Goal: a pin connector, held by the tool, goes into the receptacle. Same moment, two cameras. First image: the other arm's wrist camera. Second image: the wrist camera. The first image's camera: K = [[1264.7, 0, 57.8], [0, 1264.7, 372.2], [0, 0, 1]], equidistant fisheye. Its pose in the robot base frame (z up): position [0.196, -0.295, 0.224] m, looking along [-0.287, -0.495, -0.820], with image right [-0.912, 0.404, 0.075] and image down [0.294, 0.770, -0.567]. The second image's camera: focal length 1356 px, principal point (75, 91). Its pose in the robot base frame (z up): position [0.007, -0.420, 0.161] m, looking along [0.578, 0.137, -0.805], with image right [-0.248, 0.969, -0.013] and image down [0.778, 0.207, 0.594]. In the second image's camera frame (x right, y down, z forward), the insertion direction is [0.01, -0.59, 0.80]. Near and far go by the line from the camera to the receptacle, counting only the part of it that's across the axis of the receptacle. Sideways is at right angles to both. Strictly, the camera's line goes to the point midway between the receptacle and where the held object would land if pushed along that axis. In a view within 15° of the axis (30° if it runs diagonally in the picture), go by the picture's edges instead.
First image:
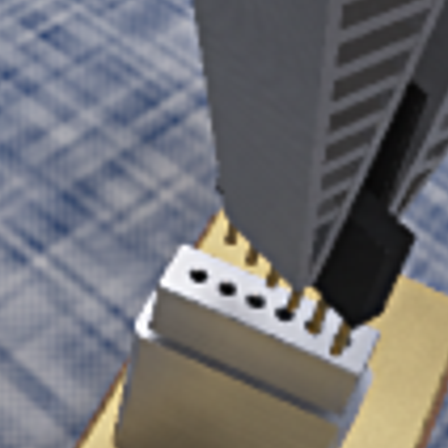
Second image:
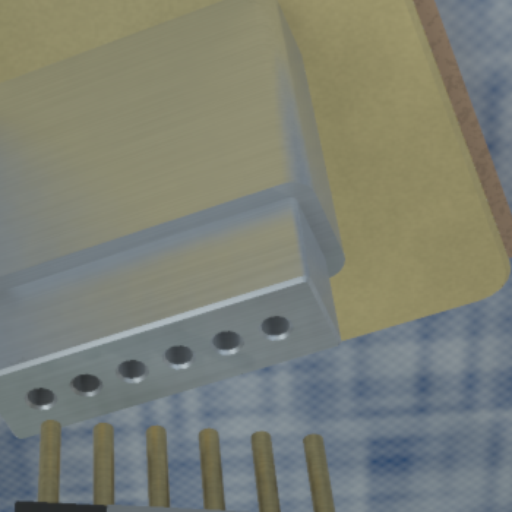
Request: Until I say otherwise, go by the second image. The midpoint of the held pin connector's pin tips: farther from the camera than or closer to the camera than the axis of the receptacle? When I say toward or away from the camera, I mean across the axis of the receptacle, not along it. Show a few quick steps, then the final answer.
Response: The second image: leading end at (182, 433), receptacle at (155, 364)
The first image: leading end at (281, 295), receptacle at (270, 307)
Let g be the gap along the axis, d the offset away from the second image's camera, and s the offset to the right in the second image
s ≈ 2.3 mm
In the second image it looks 6.6 mm out along the axis: 0.74 g + 0.67 d - 0.01 s = 6.6
In the first image it looks 2.3 mm out along the axis: 0.64 g - 0.68 d - 0.35 s = 2.3
Solving: g = 7.1 mm, d = 2.1 mm
Final answer: farther
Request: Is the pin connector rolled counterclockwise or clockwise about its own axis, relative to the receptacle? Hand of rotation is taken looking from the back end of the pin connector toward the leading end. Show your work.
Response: Across its leading end, its midline runs from (43, 426) to (320, 440)
Matched to the receptacle, that would run from (56, 469) to (314, 395)
So it's rolled about 28° clockwise
Final answer: clockwise
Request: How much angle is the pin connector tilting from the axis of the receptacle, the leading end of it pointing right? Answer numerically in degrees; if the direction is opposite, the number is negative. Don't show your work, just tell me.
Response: 0
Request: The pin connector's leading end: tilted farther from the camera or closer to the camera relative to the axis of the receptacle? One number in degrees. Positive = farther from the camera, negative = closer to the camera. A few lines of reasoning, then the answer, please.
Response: If it were straight, the pin connector would be seen about 51° from end-on
It's seen about 51° from end-on
Its back end leans 51 - 51 = 0°
Final answer: 0
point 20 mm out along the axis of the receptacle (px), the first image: (298, 225)
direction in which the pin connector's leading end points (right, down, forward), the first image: [-0.08, 0.57, 0.82]
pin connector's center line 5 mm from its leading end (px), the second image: (185, 476)
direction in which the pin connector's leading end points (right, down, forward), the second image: [0.01, -0.59, 0.80]
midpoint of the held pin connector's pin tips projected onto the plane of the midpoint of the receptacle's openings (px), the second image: (178, 377)
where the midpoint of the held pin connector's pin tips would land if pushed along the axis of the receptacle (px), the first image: (272, 322)
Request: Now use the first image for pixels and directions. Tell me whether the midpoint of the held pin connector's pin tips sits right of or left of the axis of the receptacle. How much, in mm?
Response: right, 1.1 mm
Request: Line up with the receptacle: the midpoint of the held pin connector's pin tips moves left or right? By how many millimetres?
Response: left, 1.1 mm
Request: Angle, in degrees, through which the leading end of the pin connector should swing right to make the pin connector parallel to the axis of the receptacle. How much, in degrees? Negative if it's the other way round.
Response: 0
